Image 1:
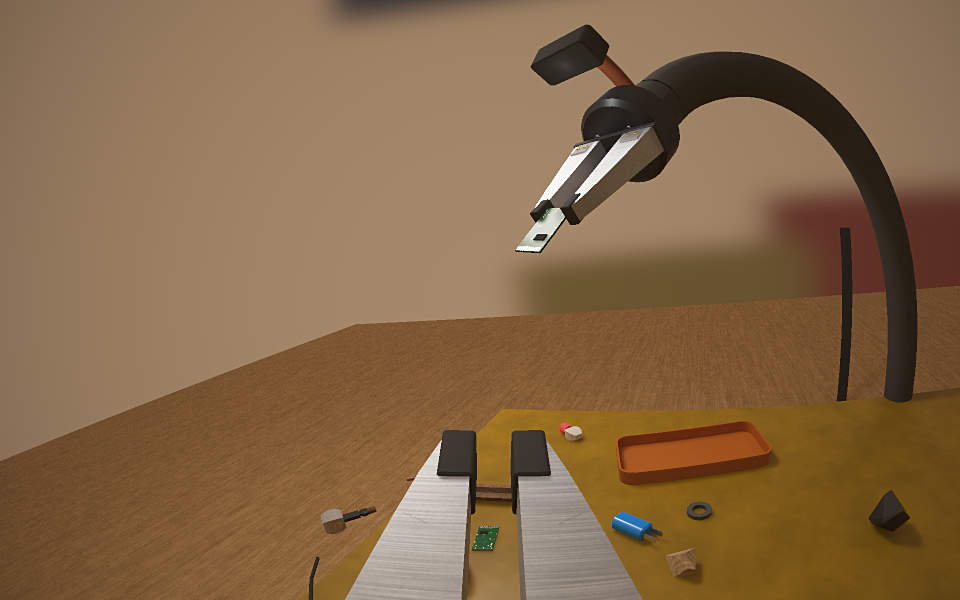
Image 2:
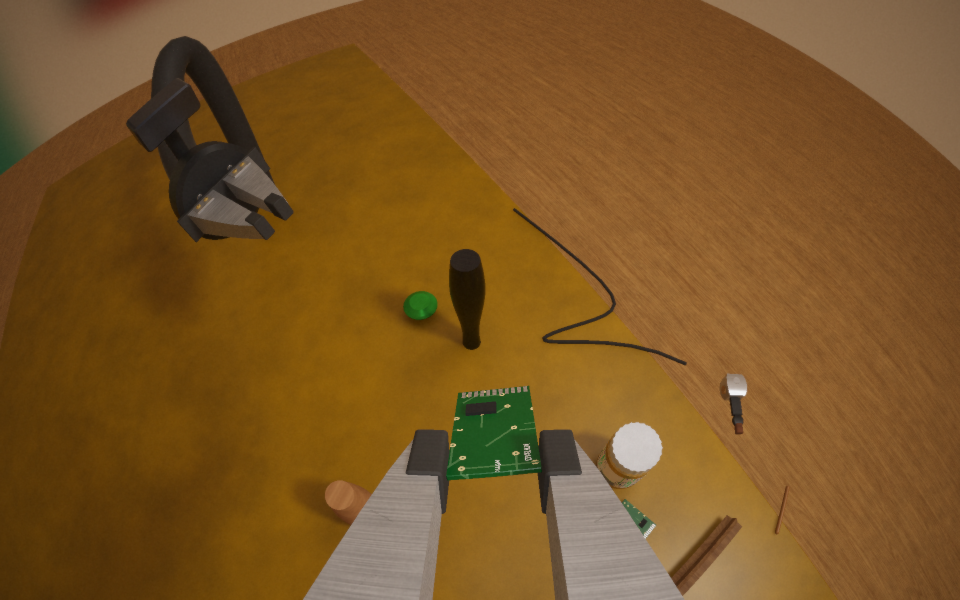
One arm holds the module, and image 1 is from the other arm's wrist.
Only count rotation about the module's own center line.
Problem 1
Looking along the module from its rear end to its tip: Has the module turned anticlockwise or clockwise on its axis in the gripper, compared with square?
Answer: anticlockwise
